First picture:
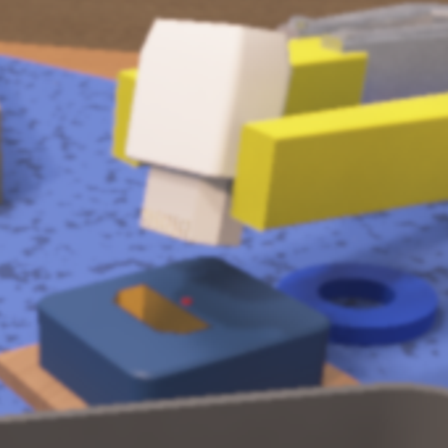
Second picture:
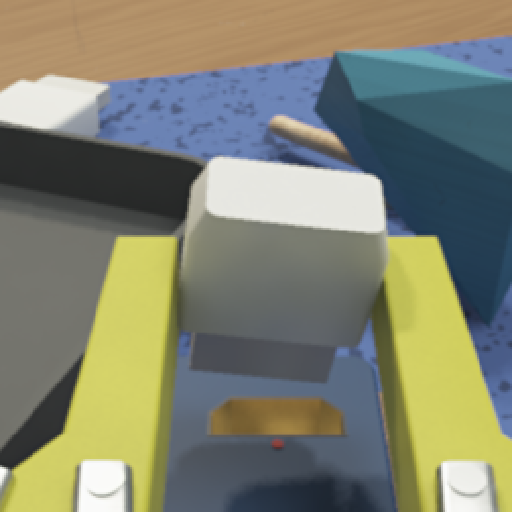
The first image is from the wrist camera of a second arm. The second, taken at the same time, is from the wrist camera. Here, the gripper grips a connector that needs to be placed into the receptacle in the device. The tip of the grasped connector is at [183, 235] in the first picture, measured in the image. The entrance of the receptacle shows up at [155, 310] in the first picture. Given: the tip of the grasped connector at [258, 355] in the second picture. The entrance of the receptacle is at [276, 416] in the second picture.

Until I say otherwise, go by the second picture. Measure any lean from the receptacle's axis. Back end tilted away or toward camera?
toward
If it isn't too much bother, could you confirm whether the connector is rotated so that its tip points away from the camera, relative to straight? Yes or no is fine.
Yes
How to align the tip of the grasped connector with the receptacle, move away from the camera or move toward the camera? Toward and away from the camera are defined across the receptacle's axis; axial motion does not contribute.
away
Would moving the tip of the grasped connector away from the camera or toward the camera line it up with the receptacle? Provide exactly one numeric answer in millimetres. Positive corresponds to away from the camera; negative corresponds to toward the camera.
+3.5
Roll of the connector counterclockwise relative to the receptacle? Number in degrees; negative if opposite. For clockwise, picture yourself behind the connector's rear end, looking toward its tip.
0
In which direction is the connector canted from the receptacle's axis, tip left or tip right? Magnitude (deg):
8° left
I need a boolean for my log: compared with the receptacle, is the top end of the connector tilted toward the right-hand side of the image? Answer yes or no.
yes
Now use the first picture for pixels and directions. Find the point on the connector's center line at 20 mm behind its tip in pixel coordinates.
[201, 131]
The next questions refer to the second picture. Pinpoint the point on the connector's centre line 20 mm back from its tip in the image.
[275, 279]
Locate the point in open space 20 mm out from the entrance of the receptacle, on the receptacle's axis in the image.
[277, 327]
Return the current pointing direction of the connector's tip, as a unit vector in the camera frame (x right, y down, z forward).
[-0.14, 0.72, 0.68]
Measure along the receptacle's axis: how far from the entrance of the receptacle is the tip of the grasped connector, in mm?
16.7 mm
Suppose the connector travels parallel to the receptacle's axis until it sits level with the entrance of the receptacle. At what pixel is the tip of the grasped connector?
[258, 429]
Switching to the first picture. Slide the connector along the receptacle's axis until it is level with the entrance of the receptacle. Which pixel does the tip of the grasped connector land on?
[179, 312]
